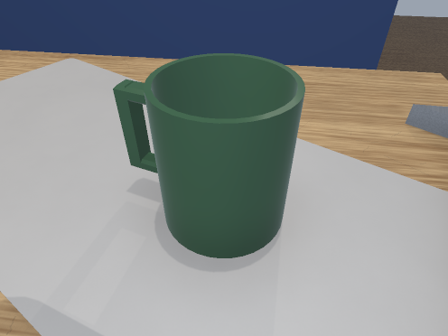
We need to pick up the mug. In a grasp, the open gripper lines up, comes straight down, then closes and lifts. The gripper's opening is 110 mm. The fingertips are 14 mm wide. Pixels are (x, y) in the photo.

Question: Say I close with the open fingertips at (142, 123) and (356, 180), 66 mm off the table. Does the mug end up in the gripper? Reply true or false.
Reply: true
